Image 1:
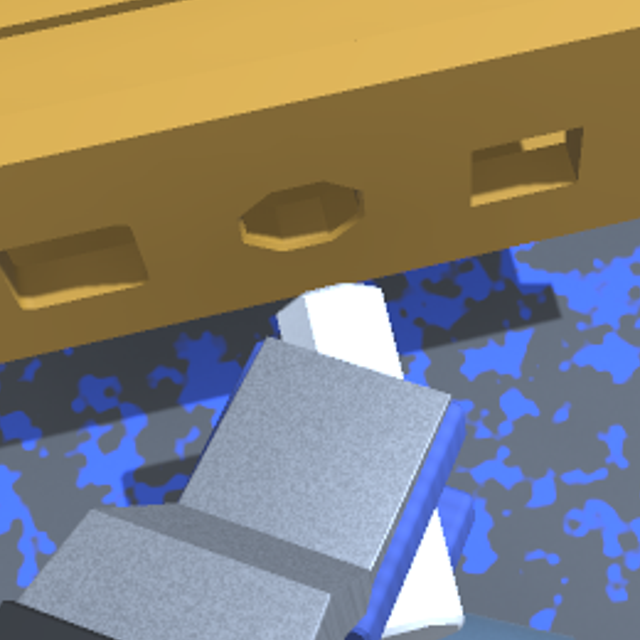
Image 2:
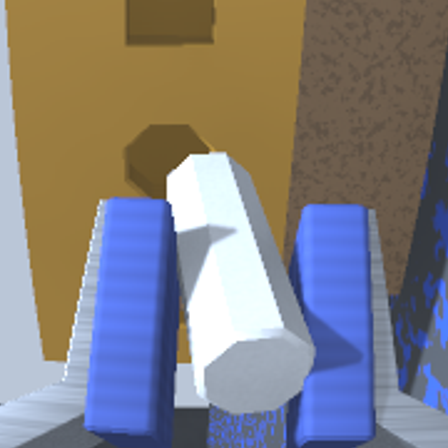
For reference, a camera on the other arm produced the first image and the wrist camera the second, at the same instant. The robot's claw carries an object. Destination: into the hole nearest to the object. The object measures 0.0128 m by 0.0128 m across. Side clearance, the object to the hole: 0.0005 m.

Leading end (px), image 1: (329, 303)
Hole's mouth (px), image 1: (302, 217)
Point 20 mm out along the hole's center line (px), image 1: (338, 366)
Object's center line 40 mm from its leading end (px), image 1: (406, 625)
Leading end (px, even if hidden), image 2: (207, 188)
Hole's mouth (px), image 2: (169, 165)
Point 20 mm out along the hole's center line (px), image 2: (168, 230)
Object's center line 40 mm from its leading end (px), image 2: (254, 367)
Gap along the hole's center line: 9 mm
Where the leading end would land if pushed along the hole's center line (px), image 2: (204, 161)
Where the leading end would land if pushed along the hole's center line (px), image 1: (313, 238)

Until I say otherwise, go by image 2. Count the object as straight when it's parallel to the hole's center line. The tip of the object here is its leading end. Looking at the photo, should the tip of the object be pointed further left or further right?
It should be pointed further right.

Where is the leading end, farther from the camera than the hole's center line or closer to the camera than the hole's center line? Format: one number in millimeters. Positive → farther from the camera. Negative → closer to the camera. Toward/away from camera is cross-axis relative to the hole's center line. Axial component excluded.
-1

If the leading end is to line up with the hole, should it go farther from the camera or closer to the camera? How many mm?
Farther, 1 mm
